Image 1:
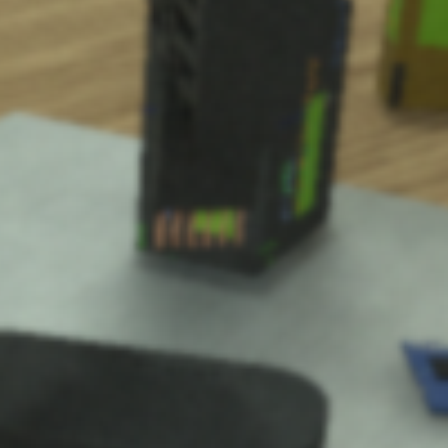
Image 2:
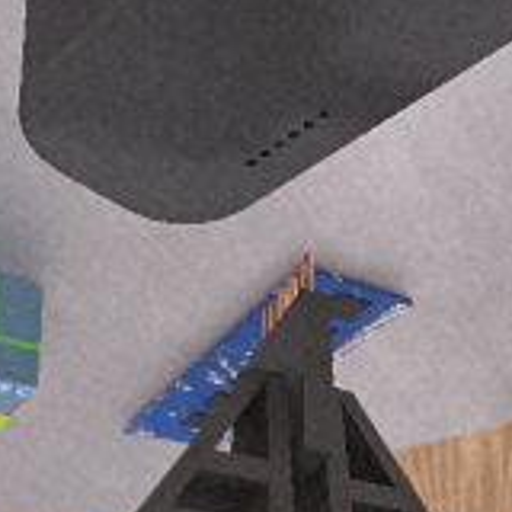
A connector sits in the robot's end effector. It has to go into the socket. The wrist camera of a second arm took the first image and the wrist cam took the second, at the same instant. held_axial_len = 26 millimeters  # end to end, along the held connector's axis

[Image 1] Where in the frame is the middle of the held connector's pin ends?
(198, 244)
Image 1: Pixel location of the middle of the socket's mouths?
(176, 369)
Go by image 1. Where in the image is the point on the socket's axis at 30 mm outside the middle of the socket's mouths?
(188, 192)
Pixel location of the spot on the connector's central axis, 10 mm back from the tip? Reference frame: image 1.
(204, 184)
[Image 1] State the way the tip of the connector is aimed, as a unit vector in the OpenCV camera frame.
[-0.06, 0.78, 0.62]
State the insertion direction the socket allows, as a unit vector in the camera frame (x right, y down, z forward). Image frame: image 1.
[-0.04, 0.83, 0.55]
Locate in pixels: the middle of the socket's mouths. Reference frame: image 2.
(287, 140)
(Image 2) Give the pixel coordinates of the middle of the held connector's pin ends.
(287, 283)
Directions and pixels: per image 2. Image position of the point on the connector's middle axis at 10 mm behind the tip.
(287, 354)
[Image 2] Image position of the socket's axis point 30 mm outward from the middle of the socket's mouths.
(309, 334)
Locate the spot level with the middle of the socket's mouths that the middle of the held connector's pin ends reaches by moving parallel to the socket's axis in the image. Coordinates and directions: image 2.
(272, 146)
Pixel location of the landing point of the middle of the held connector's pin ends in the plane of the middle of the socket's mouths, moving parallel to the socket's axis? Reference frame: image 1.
(189, 372)
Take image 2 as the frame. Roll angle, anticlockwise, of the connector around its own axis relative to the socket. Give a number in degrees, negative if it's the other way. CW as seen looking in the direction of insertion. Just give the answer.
26.2
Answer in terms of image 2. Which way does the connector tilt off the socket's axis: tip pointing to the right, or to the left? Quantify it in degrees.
4.6° right
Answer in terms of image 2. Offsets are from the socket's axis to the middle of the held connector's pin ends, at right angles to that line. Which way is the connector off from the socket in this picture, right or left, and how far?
Left, 2.0 mm
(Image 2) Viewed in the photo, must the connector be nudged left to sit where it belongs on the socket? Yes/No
No
